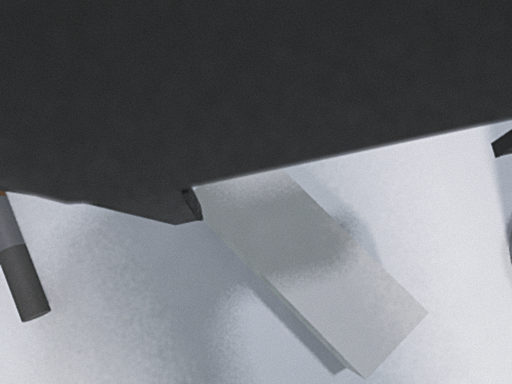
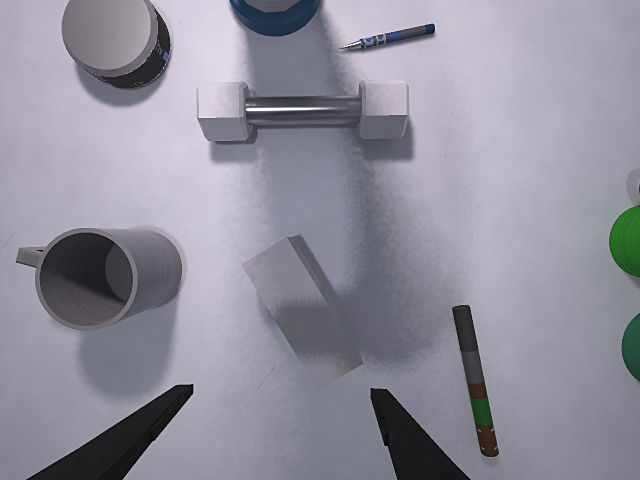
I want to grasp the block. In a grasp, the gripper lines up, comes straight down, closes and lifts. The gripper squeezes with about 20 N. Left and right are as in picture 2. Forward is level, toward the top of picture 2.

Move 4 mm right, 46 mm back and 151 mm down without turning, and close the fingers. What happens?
It slips out as the fingers close.

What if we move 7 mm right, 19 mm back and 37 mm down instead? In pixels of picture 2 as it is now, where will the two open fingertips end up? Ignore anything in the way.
(229, 393) and (373, 396)

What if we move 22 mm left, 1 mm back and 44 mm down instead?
(183, 357) and (322, 360)

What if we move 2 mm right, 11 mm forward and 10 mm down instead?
(204, 357) and (371, 360)

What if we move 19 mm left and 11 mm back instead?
(153, 412) and (328, 415)

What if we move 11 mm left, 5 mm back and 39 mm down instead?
(199, 367) and (342, 370)

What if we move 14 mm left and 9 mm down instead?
(171, 380) and (338, 383)

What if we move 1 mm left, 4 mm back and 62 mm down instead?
(227, 353) and (355, 355)

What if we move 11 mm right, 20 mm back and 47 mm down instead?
(241, 388) and (378, 391)
